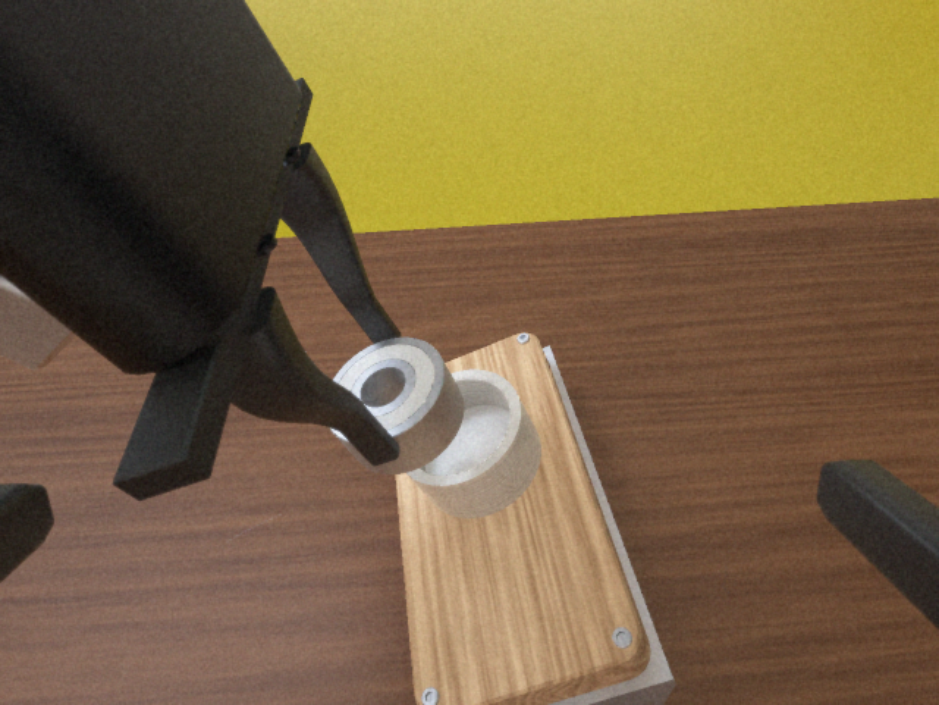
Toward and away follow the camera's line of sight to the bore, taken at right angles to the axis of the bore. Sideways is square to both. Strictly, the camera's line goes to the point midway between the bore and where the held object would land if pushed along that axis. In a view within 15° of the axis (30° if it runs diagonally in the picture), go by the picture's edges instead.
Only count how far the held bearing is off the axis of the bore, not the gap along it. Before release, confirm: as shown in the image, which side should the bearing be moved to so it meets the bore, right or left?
Right

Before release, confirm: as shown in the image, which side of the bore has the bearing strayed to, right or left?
Left

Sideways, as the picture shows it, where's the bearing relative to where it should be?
Too far left

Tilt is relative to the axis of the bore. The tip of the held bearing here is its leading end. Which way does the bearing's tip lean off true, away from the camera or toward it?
Away

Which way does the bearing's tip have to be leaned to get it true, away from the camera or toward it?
Toward

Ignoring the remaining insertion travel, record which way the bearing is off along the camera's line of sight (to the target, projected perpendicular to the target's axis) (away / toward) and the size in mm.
Toward, 5 mm

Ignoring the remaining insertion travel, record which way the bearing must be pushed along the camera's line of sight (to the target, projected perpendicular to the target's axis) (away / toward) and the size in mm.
Away, 5 mm
